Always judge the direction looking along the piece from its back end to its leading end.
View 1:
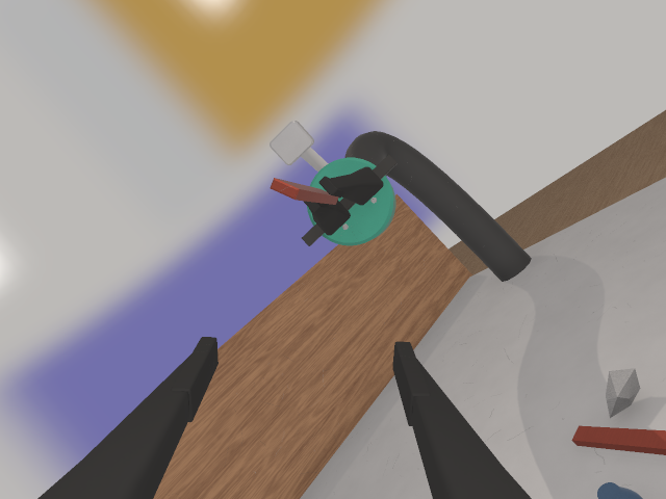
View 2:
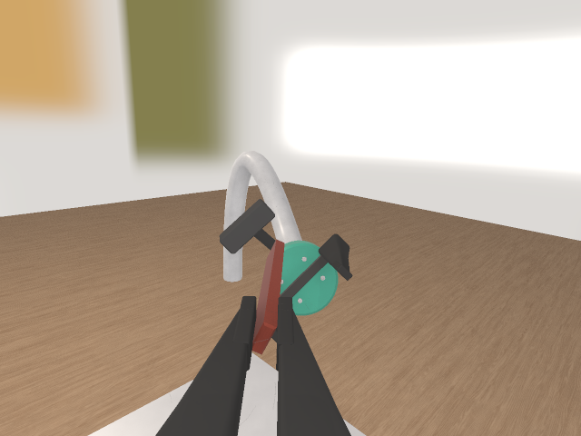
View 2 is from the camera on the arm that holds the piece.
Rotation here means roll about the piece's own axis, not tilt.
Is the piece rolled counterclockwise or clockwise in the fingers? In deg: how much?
Clockwise, 23.3°

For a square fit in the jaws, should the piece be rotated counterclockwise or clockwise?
Counterclockwise
